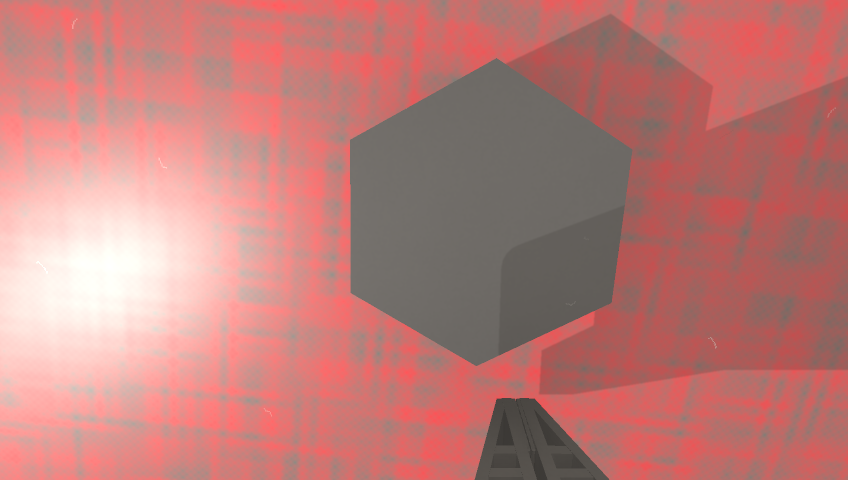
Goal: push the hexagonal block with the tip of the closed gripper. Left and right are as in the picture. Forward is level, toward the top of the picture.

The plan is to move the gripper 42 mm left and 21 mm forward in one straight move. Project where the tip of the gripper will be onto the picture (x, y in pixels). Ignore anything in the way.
(339, 341)

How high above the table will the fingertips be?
16 mm

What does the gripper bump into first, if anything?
Nothing

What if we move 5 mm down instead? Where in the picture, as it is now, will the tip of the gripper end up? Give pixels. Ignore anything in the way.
(511, 410)

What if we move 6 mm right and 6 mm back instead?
(538, 445)
